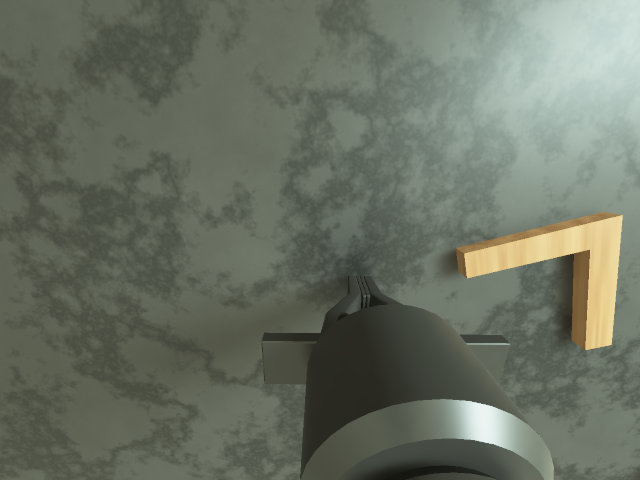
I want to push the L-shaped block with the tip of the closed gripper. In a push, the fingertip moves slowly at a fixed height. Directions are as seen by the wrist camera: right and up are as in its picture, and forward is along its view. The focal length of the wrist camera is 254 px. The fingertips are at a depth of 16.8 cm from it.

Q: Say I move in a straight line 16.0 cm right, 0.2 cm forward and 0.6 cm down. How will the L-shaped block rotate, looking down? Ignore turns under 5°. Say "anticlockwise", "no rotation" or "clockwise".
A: anticlockwise
